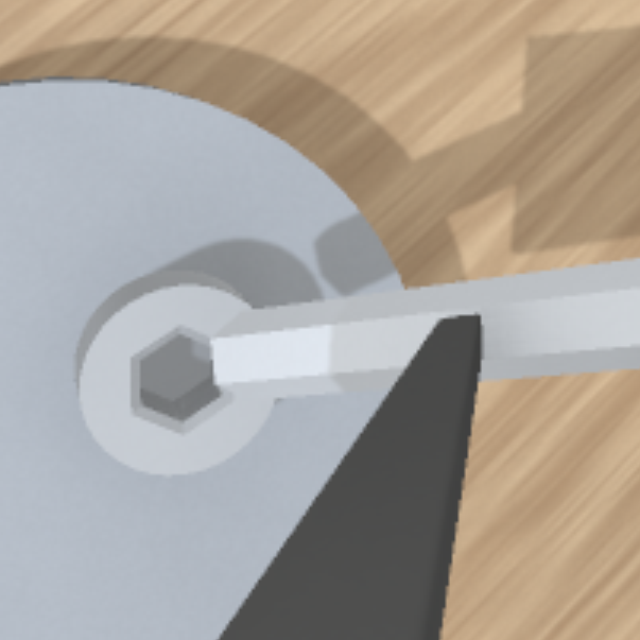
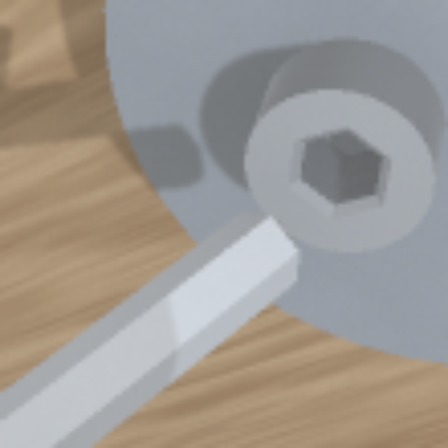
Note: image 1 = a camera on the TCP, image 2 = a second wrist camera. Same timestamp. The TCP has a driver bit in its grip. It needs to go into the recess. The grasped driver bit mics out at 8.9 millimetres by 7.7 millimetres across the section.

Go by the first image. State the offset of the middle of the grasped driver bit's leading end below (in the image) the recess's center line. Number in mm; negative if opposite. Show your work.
Tip at x=241, y=355, recess at x=182, y=380
Gap along the axis ≈ 8.9 mm
Pushed straight in, it lands at x=229, y=339
Its miss has a component of 36.5 px up in the image
Scale that way ≈ 9.44 px/mm
Offset = 36.5 / 9.44 = 3.9 mm
Final answer: -3.9
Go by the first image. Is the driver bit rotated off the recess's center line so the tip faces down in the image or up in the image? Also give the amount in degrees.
Down, 11°
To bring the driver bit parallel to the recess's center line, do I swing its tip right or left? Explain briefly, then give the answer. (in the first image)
Tip at x=241, y=355
30 mm back along its center line: x=455, y=333
If it were straight, that would be at x=294, y=428
The difference has a component of 173.9 px right
At about 11.66 px/mm, that's 173.9 / 11.66 = 14.9 mm
Its back end leans asin(14.9 / 30) = 30° that way, so its tip points left
Final answer: Right
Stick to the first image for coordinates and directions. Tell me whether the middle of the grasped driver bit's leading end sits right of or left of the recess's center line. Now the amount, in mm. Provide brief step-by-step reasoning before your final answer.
Tip at x=241, y=355, recess at x=182, y=380
Gap along the axis ≈ 8.9 mm
Pushed straight in, it lands at x=229, y=339
Its miss has a component of 47.2 px right
Scale that way ≈ 9.98 px/mm
Offset = 47.2 / 9.98 = 4.7 mm
Final answer: Right, 4.7 mm
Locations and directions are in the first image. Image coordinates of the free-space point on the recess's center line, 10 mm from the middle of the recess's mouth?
x=193, y=401
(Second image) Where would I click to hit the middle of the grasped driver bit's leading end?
x=272, y=243
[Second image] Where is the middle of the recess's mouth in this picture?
x=339, y=173
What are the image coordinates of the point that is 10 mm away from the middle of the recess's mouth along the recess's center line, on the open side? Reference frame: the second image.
x=323, y=230
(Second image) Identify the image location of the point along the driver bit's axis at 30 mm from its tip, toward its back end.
x=48, y=418
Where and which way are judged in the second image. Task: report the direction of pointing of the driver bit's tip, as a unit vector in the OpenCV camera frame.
[0.75, -0.52, 0.42]
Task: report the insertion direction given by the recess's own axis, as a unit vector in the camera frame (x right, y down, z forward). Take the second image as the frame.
[0.32, -0.56, 0.76]
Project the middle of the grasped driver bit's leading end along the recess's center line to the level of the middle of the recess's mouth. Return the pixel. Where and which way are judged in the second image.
x=289, y=193
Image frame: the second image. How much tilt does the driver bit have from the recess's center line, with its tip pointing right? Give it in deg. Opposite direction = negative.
29
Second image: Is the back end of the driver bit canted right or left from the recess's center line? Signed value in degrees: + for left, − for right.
29
